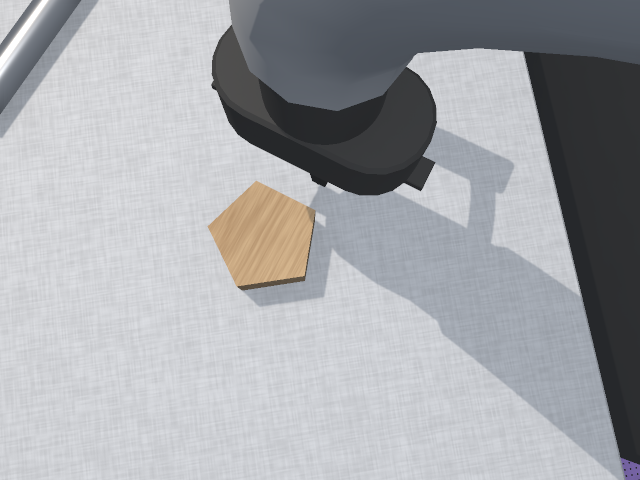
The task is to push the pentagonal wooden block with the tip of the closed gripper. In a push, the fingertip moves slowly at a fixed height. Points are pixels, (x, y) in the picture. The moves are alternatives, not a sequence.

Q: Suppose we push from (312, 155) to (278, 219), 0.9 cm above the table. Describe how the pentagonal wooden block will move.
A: It slides along with almost no turn.

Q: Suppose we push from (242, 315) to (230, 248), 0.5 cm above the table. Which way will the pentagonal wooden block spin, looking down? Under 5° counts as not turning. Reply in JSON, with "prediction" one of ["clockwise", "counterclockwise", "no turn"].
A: {"prediction": "clockwise"}

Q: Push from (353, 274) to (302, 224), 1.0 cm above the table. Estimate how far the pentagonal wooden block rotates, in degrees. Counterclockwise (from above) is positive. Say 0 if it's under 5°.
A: 21

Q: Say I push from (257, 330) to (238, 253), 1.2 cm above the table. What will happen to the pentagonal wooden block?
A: It slides, and turns clockwise by about 30° (seen from above).

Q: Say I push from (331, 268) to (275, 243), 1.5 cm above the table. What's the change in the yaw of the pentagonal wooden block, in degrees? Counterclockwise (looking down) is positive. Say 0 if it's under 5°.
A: 0

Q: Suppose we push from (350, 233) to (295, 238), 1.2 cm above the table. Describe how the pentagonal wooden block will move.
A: It slides along with almost no turn.
